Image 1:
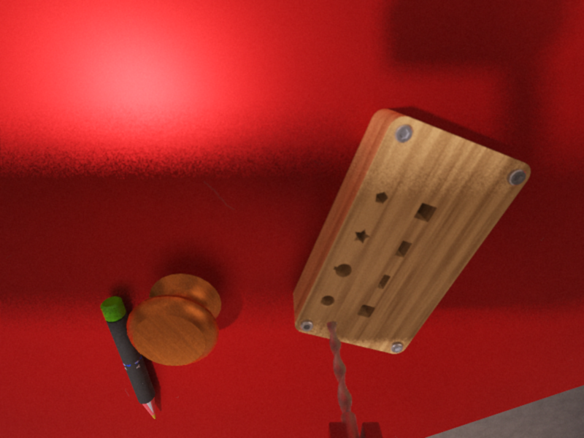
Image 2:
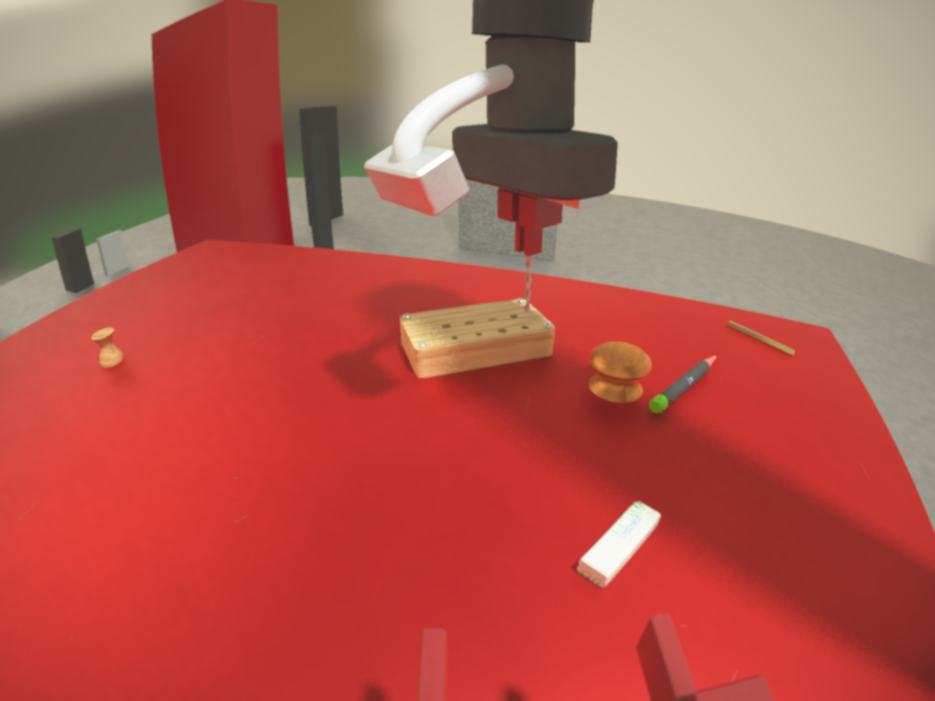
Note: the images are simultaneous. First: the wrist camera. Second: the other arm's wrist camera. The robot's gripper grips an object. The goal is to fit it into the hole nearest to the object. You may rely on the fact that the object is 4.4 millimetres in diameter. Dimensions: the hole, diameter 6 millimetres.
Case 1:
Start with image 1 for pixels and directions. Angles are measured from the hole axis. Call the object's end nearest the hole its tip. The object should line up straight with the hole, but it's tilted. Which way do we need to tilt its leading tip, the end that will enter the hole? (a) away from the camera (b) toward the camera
b

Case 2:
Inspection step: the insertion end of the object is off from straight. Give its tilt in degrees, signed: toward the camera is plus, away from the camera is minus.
-3°

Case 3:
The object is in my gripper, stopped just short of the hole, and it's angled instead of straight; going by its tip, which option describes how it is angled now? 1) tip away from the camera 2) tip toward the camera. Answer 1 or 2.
1
